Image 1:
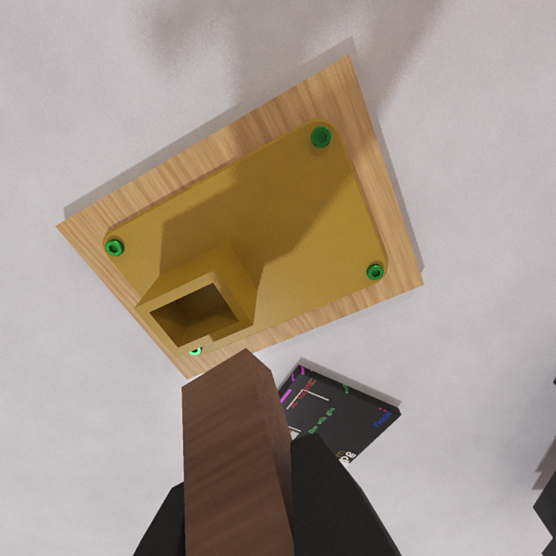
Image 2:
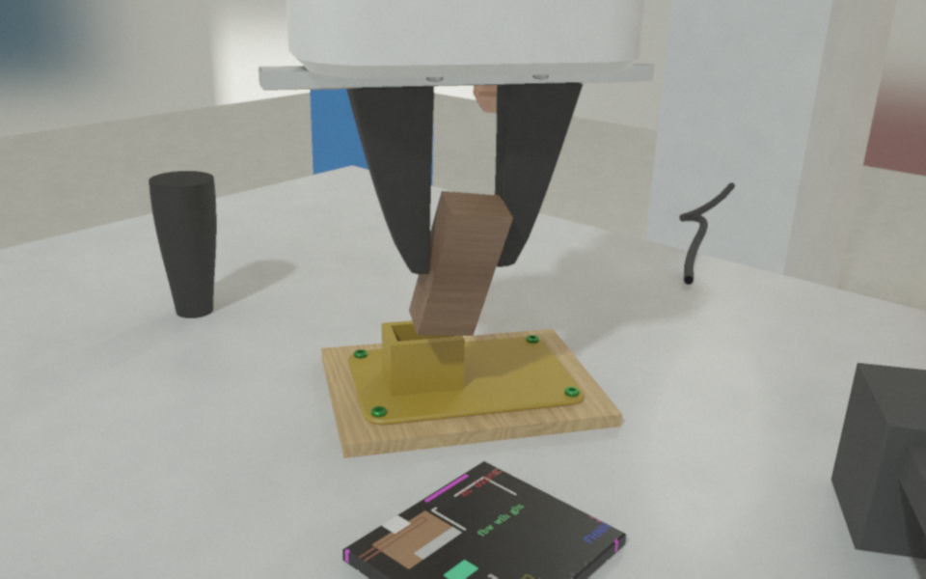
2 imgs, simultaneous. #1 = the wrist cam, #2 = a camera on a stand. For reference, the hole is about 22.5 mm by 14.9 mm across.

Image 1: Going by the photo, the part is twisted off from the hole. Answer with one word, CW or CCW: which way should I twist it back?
CW

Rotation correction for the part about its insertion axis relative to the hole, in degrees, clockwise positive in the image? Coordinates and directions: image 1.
+3.9

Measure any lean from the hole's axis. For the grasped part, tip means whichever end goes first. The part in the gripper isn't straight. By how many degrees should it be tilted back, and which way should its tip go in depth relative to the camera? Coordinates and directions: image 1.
4.3°, tip away from the camera

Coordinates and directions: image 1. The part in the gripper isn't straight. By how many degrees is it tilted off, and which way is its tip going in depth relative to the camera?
4.3°, tip toward the camera

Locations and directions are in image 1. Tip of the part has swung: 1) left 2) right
1

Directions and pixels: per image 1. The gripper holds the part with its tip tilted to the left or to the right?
The tip is tilted to the left.

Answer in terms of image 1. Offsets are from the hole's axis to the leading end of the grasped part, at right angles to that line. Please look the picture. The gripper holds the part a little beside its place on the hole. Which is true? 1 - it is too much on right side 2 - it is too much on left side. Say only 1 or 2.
1

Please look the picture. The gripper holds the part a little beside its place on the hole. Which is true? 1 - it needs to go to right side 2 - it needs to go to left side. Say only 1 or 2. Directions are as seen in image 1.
2

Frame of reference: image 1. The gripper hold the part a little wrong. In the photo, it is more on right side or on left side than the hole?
Right side

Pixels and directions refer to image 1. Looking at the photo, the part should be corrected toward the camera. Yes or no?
Yes
